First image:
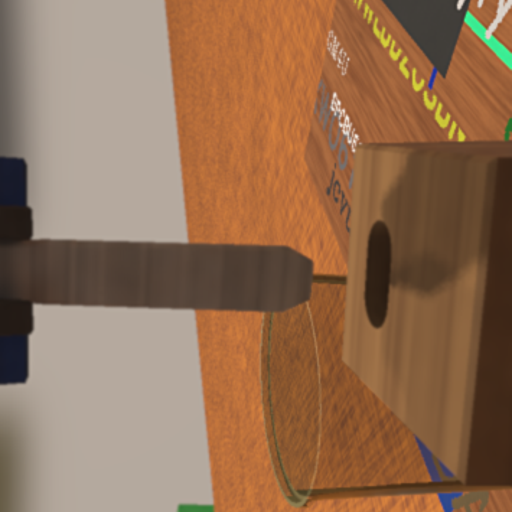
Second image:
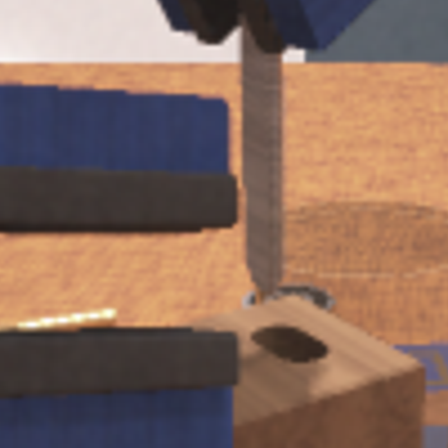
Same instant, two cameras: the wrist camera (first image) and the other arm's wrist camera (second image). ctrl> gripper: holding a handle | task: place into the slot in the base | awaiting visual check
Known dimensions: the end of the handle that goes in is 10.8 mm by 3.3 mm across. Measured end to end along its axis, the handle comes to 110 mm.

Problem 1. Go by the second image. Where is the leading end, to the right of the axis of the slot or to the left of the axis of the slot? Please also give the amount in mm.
4.3 mm left
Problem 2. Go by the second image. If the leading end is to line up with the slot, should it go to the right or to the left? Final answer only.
Right
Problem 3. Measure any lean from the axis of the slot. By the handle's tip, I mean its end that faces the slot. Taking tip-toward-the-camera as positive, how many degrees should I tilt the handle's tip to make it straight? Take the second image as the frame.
2 degrees
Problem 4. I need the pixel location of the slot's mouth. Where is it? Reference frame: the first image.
(377, 274)
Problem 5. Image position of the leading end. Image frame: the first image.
(310, 280)
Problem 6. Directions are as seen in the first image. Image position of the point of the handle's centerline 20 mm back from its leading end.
(181, 276)
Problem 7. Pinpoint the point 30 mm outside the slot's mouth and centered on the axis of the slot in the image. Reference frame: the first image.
(191, 276)
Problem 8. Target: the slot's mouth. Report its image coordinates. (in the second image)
(289, 343)
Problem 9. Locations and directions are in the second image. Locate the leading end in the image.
(264, 288)
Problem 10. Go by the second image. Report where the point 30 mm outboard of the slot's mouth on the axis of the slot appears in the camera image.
(286, 185)
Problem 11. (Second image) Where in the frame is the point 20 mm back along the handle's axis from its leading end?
(263, 180)
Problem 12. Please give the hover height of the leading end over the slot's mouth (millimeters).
12.1
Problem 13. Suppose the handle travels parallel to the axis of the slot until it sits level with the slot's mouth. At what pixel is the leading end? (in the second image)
(266, 350)
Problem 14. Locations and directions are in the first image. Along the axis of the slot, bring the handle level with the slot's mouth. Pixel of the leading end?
(390, 279)
